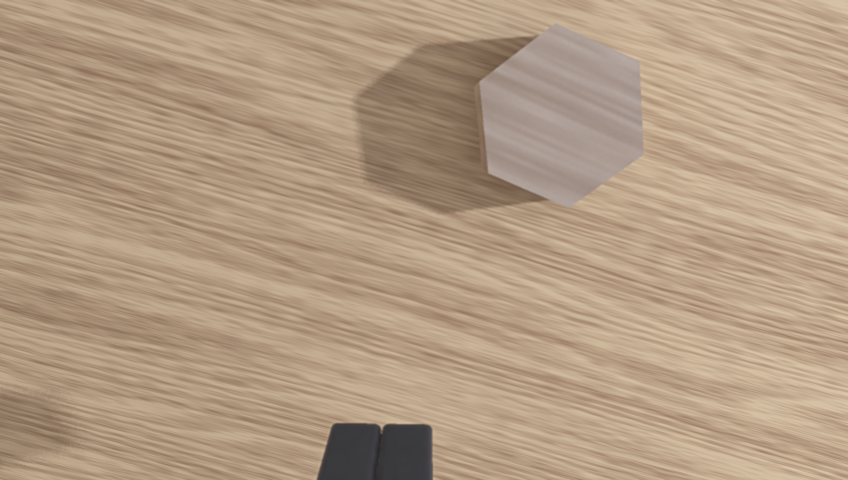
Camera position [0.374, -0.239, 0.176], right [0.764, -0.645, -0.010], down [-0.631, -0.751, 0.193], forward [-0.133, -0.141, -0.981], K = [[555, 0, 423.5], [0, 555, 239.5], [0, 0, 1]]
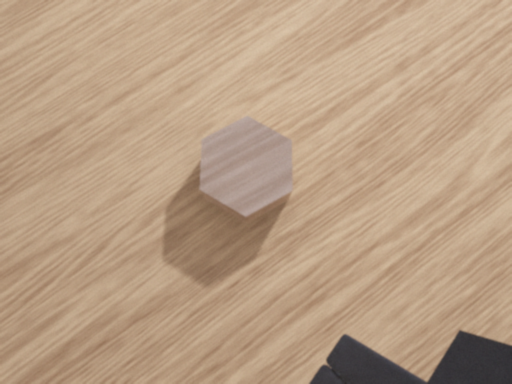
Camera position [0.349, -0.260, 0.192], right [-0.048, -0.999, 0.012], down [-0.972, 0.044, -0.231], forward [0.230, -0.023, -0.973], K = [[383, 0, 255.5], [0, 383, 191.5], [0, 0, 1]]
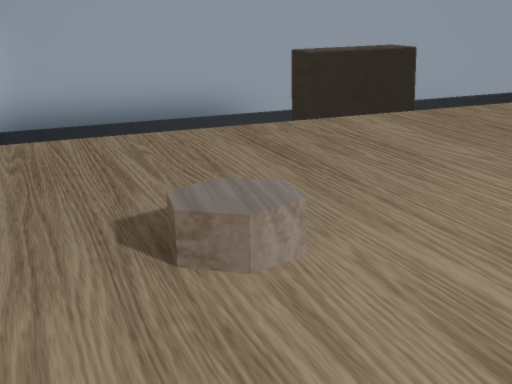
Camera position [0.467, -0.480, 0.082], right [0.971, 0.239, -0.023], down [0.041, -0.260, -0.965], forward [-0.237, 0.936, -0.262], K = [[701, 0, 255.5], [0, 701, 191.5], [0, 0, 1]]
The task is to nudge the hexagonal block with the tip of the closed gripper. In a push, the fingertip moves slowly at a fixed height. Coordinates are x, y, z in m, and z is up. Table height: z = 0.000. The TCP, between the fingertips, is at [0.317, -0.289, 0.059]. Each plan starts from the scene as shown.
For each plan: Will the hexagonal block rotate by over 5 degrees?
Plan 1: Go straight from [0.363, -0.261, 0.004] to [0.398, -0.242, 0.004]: Yes
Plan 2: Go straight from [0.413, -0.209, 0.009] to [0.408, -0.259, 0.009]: Yes
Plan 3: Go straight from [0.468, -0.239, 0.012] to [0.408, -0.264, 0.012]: Yes
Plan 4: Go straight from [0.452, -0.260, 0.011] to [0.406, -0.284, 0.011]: Yes
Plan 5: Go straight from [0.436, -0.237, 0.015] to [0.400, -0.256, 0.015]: Yes
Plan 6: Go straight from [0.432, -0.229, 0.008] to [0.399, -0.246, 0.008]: Yes
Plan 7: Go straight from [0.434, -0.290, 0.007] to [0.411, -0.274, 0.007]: Yes
